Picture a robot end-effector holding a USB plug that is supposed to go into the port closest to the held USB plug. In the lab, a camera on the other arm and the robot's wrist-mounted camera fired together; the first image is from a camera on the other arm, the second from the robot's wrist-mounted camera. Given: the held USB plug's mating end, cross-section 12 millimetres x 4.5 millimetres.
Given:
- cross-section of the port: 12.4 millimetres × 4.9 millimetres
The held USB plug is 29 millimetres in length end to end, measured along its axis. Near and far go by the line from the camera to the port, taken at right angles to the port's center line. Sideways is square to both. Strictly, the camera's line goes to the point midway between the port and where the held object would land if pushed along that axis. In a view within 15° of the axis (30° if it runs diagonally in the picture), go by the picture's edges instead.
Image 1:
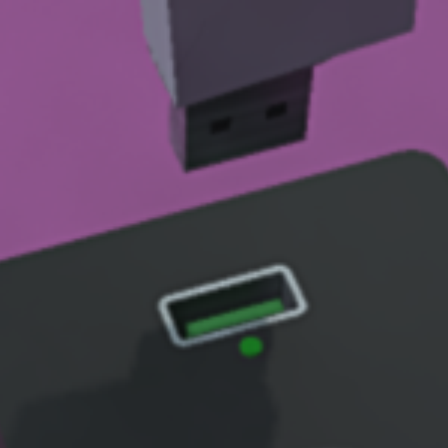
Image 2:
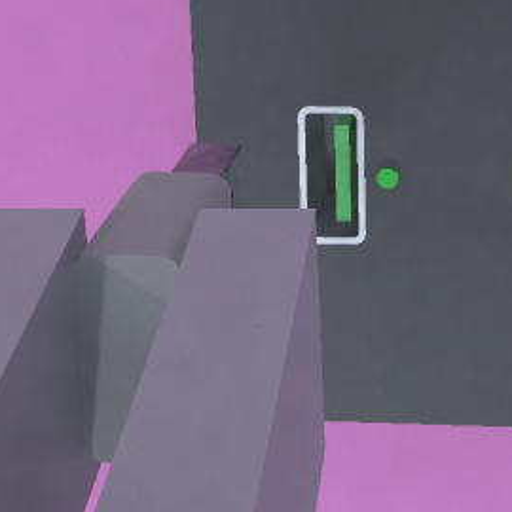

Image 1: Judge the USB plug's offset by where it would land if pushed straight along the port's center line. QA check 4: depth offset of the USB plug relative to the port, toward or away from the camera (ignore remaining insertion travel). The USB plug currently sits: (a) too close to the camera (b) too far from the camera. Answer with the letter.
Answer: b

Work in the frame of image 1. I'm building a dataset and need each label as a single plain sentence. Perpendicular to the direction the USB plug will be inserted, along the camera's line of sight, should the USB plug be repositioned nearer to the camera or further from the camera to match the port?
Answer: It should be repositioned nearer to the camera.

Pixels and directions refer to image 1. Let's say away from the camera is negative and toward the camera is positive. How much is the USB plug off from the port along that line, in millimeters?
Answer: -7.7 mm
